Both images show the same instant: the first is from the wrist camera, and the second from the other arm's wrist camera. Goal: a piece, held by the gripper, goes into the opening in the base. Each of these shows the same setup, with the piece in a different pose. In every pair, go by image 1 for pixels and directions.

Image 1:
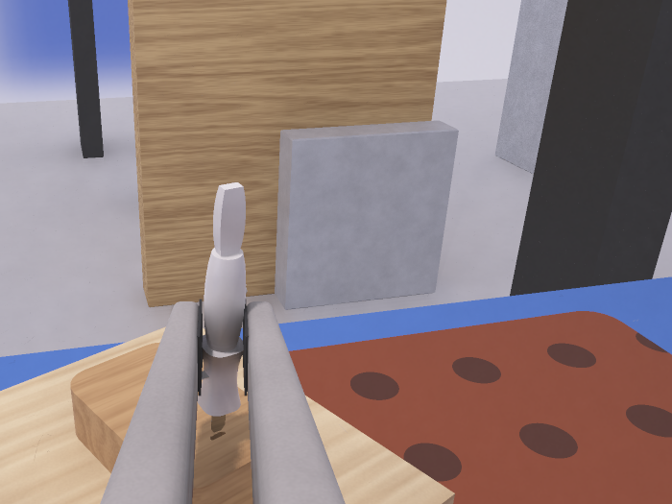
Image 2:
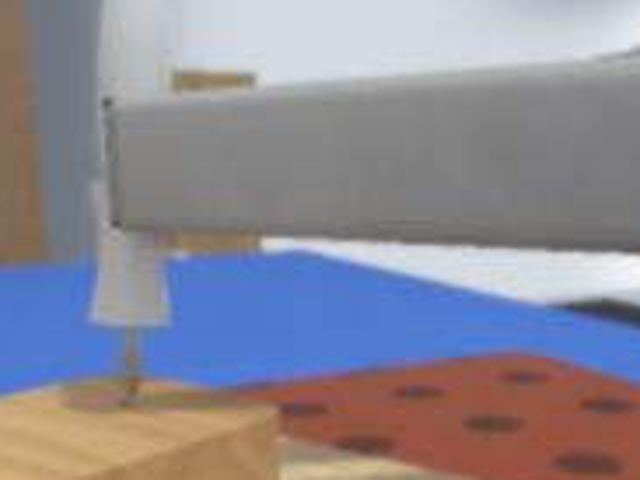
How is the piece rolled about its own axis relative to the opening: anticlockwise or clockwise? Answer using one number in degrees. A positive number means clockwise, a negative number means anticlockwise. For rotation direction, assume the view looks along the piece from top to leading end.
10
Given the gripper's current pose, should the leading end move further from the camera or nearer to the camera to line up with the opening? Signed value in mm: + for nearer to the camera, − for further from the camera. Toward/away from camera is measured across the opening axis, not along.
0.1
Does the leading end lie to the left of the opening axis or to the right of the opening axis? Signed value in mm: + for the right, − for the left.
-0.1
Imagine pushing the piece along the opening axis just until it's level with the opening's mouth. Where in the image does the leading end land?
(217, 435)
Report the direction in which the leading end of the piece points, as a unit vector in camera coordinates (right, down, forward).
[-0.05, 0.86, 0.50]

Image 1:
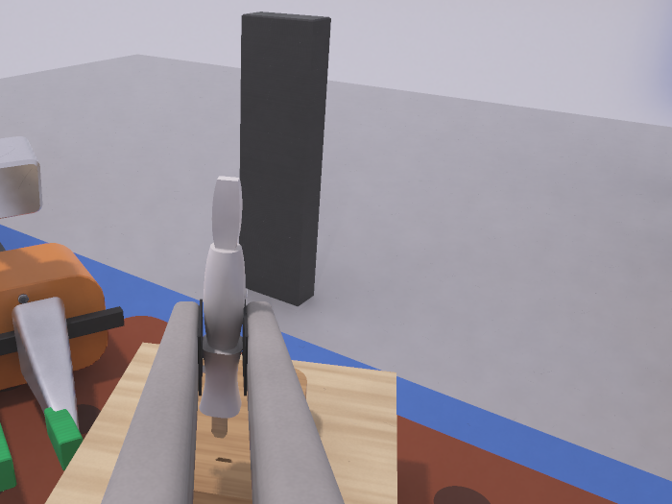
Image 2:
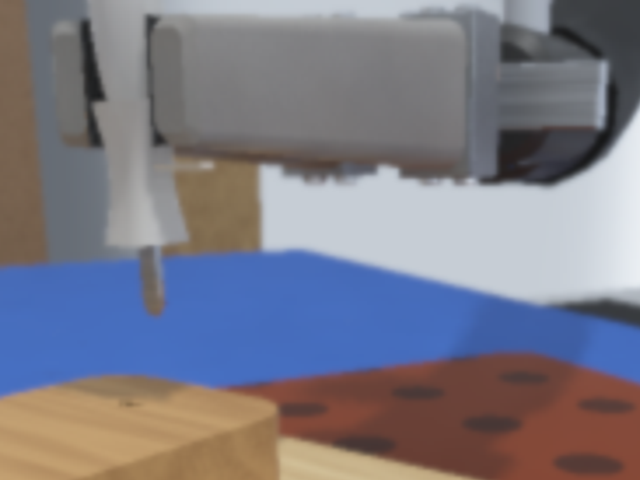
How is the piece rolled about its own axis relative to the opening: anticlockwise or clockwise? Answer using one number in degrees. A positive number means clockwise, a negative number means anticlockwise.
-2
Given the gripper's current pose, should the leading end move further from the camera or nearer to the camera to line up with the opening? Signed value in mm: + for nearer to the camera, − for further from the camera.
-5.4
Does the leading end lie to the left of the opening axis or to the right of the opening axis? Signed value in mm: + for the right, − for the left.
-1.5
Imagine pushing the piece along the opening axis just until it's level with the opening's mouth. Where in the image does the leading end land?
(219, 472)
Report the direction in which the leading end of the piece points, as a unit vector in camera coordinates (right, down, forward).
[-0.03, 0.91, 0.42]

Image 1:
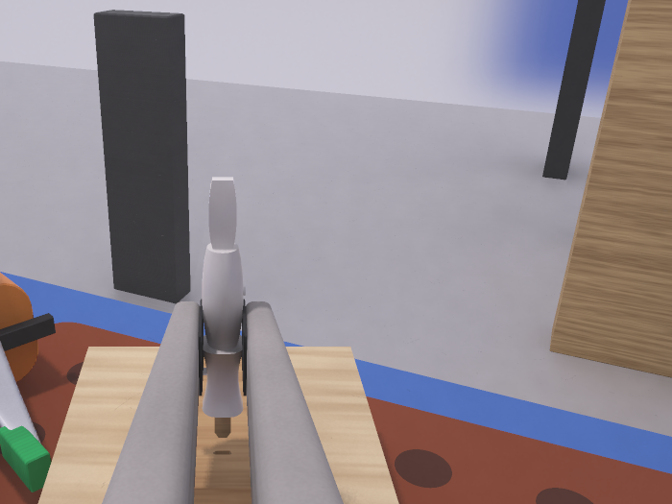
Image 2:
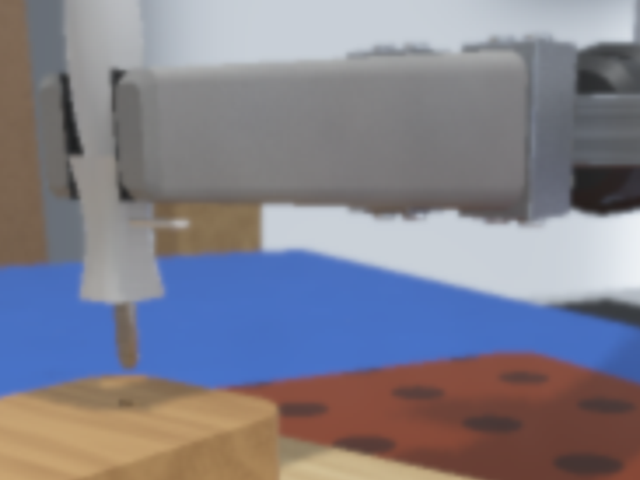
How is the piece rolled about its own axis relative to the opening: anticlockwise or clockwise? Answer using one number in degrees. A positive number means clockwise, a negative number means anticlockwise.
0
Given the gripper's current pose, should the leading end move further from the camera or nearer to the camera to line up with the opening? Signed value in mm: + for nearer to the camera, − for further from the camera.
0.0
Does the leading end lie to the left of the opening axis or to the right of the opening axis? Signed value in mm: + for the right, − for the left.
0.0
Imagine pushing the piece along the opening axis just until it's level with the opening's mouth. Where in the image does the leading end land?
(222, 452)
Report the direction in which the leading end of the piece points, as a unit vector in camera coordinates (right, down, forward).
[0.00, 0.90, 0.43]

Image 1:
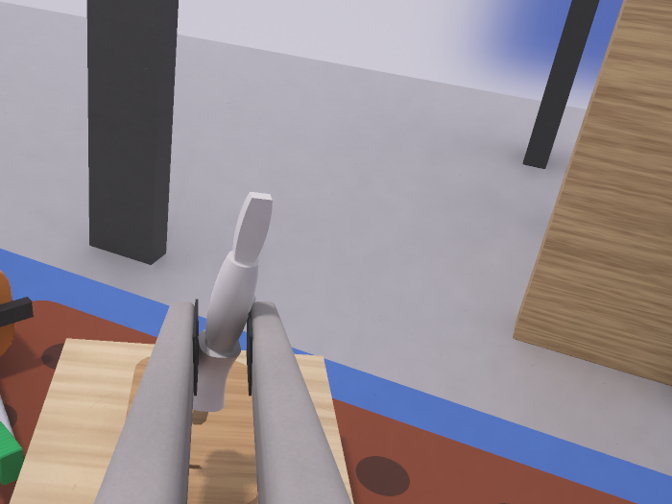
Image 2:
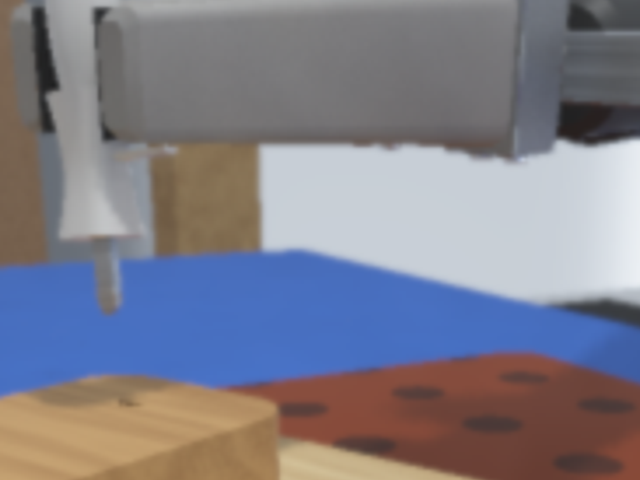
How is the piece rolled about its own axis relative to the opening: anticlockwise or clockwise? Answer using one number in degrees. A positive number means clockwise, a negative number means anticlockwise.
-10
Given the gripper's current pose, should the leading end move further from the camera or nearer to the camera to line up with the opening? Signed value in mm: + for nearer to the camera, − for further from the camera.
2.6
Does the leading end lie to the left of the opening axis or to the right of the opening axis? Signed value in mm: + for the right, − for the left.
0.0
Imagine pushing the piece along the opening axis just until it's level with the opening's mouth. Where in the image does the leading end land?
(193, 460)
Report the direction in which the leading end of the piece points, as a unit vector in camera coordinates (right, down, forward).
[-0.21, 0.81, 0.55]

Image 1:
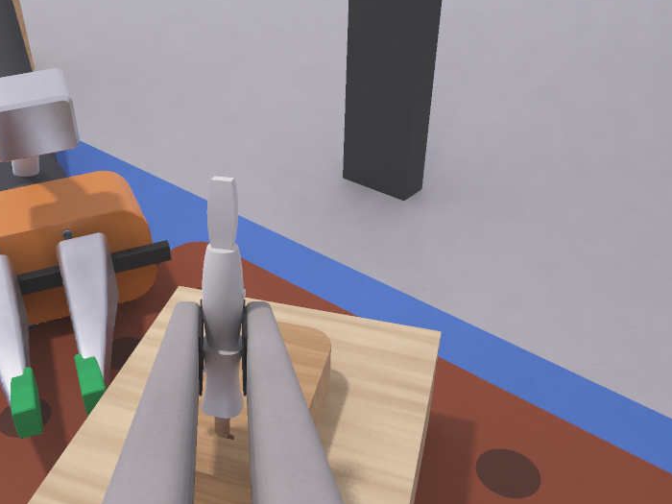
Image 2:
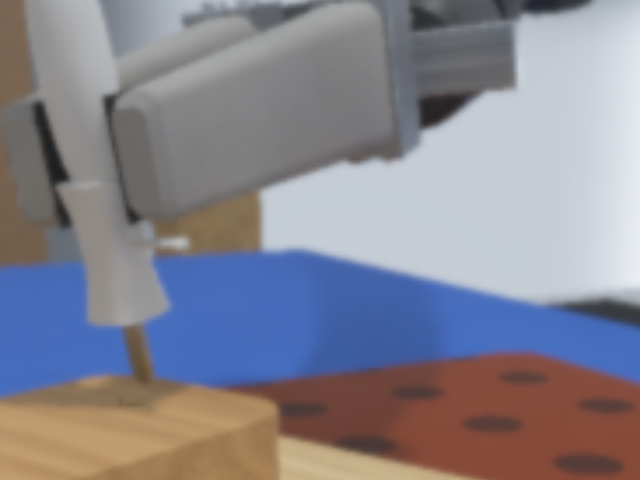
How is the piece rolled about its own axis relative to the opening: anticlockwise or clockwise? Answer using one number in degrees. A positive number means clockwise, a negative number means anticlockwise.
-5
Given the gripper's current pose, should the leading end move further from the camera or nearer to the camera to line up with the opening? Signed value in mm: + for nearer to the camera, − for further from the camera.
-2.8
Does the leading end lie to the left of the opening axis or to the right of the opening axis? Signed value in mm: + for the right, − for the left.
-1.1
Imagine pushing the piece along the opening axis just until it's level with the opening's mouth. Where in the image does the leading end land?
(223, 443)
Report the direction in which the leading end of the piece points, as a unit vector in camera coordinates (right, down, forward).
[0.00, 0.90, 0.43]

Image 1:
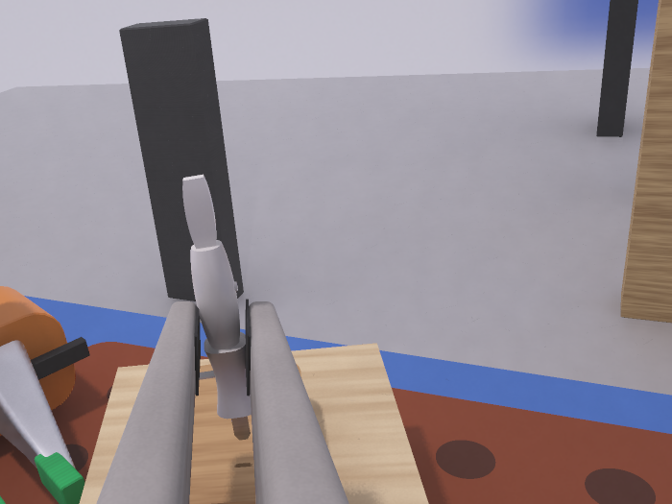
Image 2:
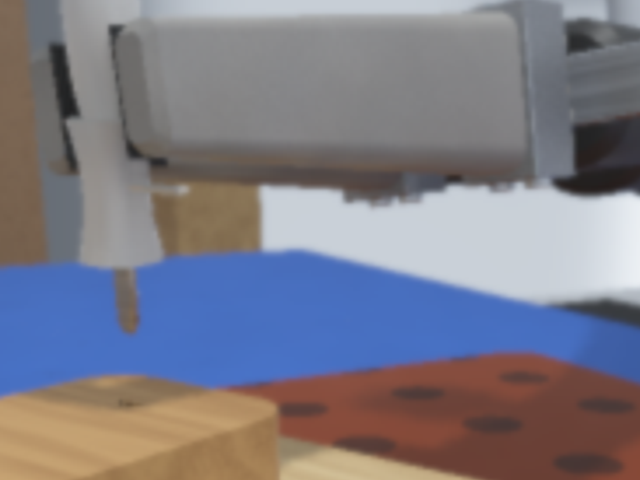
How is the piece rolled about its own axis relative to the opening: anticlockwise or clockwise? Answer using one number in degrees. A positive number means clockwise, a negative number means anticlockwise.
-2
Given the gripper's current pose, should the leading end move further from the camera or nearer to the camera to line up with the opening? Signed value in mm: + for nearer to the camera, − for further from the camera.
-1.7
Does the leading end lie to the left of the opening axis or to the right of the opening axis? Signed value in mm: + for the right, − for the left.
1.1
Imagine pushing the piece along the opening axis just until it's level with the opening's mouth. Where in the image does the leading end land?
(247, 468)
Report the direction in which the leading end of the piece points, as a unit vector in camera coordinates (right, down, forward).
[0.17, 0.91, 0.37]
